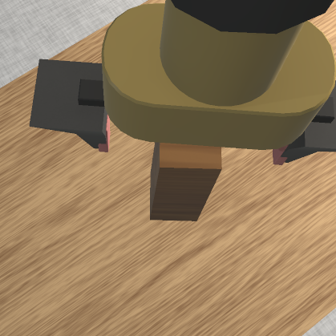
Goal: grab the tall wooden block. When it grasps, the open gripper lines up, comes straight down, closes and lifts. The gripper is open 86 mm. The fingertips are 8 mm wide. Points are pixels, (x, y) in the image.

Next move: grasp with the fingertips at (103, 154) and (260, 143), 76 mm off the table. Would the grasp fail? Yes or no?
No
